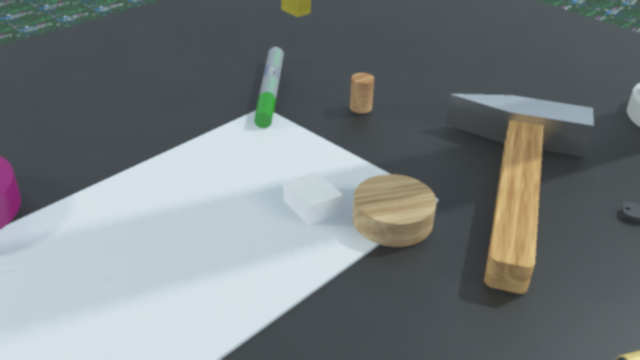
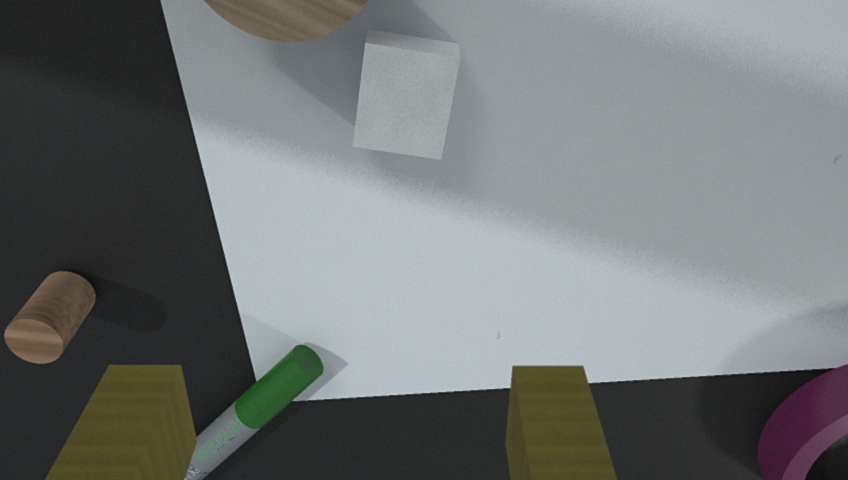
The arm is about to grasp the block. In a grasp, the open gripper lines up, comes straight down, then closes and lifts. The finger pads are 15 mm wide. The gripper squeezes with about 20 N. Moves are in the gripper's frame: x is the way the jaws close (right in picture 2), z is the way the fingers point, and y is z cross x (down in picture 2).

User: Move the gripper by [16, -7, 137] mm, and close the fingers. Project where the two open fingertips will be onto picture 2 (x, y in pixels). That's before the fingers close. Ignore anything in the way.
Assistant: [361, 69] and [515, 70]

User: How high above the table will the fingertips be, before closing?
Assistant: 27 mm

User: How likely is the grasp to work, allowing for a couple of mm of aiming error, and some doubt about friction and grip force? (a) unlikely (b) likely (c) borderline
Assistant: a
